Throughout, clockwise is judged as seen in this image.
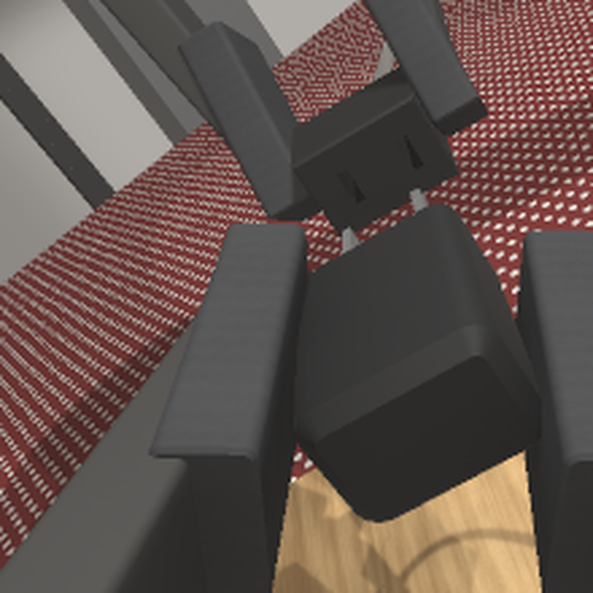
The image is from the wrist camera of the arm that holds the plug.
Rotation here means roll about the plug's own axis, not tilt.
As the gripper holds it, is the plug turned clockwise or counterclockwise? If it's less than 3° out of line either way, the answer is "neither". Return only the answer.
Counterclockwise

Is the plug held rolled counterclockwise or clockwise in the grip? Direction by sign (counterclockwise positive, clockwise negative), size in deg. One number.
31
